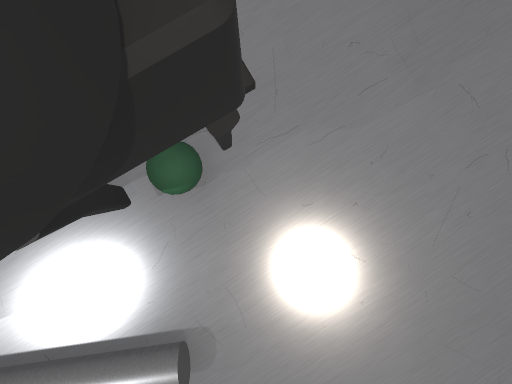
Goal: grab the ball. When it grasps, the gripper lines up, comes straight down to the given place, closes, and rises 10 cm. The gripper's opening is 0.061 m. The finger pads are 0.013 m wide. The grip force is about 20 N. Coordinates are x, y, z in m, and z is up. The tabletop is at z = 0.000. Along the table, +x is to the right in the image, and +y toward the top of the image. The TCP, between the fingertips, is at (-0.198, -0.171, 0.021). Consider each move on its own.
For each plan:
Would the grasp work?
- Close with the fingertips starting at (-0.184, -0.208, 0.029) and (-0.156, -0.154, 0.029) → No.
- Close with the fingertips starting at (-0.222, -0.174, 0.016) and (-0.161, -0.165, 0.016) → Yes.
